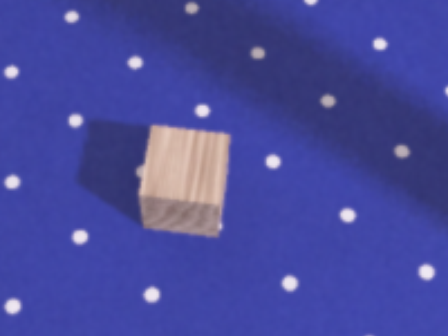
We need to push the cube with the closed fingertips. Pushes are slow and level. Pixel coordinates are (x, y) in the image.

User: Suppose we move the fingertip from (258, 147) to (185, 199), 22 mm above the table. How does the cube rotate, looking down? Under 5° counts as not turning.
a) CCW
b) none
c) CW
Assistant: c

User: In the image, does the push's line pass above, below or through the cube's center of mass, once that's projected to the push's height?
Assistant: Below it

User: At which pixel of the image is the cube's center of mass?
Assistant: (185, 182)

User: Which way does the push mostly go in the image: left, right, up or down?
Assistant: left
